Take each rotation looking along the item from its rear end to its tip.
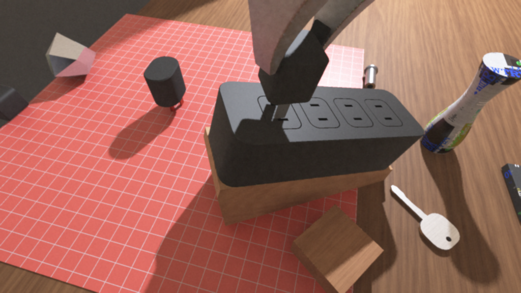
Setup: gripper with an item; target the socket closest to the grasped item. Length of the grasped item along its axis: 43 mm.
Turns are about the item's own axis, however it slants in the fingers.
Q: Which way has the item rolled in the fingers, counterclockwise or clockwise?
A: Clockwise
